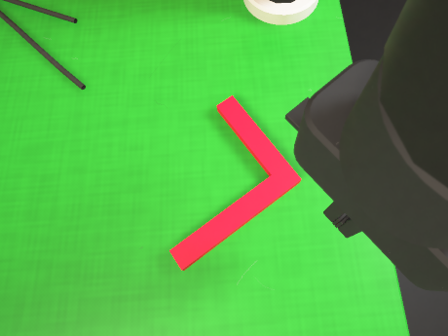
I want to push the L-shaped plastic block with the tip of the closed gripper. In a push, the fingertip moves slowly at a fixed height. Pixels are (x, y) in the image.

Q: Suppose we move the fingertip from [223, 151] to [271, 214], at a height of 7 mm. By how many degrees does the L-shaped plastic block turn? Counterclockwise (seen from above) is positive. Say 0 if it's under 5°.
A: 0
